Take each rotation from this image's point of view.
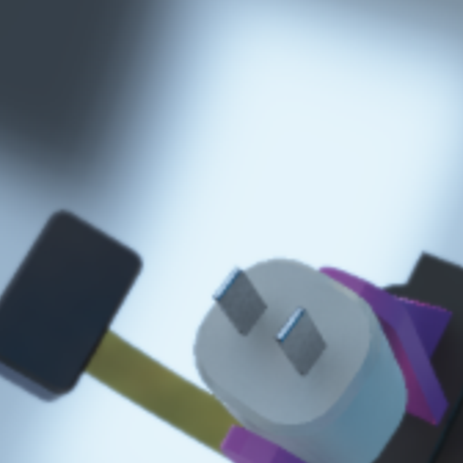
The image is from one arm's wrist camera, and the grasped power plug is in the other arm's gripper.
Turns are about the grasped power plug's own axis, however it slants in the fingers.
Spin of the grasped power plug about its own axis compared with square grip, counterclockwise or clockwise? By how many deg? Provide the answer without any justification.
clockwise, 8 degrees
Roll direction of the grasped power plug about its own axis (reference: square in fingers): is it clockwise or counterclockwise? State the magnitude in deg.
clockwise, 8 degrees
